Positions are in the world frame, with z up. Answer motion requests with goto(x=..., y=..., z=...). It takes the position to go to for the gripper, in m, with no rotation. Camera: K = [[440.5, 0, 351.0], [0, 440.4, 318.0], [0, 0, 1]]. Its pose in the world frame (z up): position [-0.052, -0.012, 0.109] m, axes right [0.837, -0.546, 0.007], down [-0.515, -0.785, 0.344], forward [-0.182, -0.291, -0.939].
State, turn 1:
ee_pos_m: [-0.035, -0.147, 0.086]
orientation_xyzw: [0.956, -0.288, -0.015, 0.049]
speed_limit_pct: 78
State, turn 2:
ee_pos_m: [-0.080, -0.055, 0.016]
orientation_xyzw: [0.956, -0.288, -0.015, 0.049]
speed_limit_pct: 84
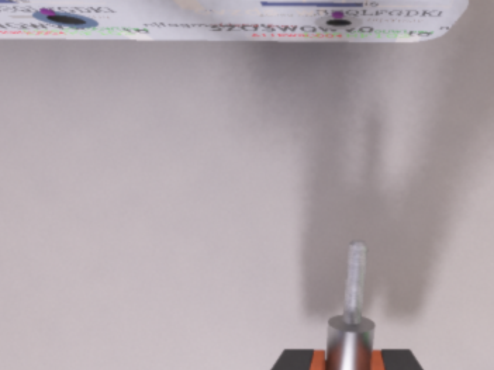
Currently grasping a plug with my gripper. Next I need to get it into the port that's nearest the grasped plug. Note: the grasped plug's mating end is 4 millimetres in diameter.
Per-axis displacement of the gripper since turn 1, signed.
[-0.045, 0.092, -0.070]
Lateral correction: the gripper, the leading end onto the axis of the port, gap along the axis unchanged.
goto(x=-0.083, y=-0.053, z=0.019)
